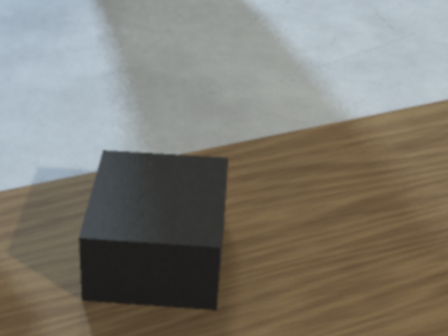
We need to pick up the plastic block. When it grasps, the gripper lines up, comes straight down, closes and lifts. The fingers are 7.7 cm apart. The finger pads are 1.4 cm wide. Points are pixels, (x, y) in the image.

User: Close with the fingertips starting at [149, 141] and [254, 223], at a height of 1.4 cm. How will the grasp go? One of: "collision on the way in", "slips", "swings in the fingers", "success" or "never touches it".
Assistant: slips
